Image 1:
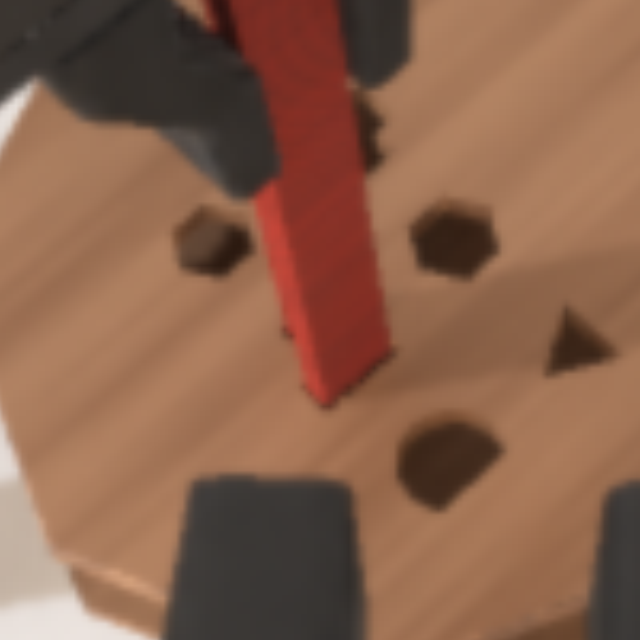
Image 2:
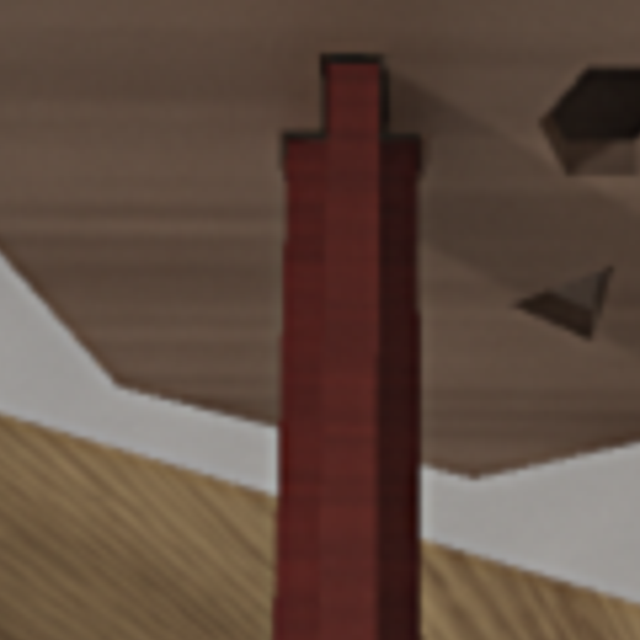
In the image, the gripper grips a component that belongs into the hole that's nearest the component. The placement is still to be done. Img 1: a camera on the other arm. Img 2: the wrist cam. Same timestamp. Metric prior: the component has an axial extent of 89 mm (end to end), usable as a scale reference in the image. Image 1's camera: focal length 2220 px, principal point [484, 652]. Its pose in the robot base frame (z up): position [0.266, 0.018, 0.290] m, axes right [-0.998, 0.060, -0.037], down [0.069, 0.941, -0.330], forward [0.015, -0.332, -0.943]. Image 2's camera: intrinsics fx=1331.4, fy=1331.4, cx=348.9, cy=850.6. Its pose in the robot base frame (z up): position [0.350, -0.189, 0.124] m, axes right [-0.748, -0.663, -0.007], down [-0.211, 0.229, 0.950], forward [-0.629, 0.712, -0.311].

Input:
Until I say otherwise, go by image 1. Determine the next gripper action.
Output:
It's lined up and straight, so push it straight in.
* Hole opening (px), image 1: [330, 348]
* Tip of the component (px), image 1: [328, 348]
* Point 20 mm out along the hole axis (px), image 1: [313, 275]
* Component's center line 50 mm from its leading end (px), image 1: [283, 145]
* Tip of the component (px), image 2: [353, 121]
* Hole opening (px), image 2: [355, 120]
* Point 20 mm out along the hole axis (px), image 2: [353, 304]
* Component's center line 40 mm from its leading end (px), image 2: [348, 511]
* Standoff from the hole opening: 0 mm
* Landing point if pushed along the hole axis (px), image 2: [353, 120]
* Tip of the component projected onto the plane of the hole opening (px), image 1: [328, 349]
